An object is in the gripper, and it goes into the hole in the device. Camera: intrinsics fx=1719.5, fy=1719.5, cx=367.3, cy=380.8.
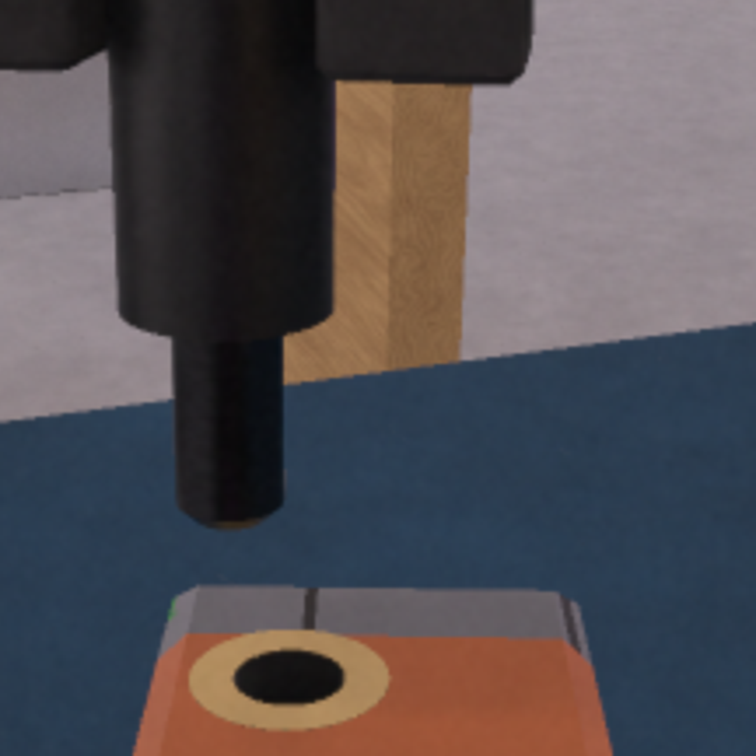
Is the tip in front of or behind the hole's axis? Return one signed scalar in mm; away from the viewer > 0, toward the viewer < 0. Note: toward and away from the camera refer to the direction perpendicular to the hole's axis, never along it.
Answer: +0.2
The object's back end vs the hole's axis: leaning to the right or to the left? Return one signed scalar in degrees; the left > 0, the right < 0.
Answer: 0
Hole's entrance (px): x=289, y=677
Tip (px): x=230, y=514
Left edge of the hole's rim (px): x=233, y=678
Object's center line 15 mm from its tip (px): x=225, y=227
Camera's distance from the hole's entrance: 9.2 cm
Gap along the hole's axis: 9.3 mm
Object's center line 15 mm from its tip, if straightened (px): x=225, y=227
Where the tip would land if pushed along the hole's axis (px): x=233, y=676
